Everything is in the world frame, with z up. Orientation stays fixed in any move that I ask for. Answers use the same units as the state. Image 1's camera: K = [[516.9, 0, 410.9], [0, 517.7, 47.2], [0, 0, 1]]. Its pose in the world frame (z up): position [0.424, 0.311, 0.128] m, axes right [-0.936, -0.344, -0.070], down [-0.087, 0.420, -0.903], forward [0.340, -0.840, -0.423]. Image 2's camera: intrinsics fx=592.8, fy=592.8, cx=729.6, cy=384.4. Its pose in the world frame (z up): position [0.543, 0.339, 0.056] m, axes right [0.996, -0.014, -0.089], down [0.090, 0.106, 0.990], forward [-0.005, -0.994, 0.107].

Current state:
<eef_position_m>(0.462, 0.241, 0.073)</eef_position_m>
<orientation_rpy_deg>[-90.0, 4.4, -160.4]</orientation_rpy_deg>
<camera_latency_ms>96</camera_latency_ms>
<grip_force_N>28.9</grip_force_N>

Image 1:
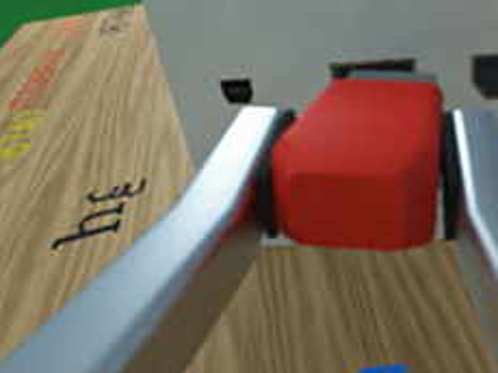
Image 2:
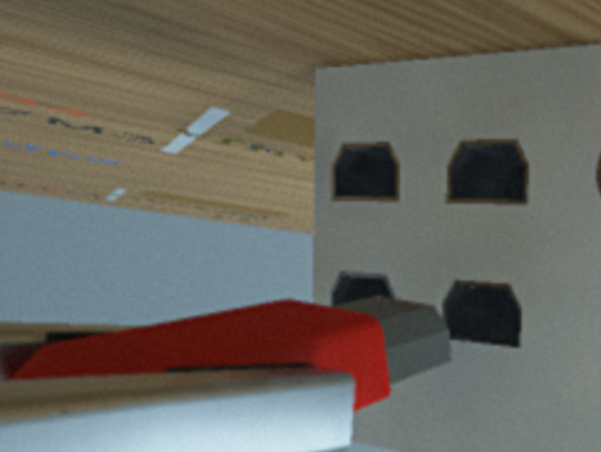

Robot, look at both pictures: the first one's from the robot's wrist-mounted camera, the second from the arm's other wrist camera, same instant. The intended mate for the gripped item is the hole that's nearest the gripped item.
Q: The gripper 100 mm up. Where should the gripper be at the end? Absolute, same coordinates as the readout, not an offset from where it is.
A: (0.462, 0.241, 0.173)
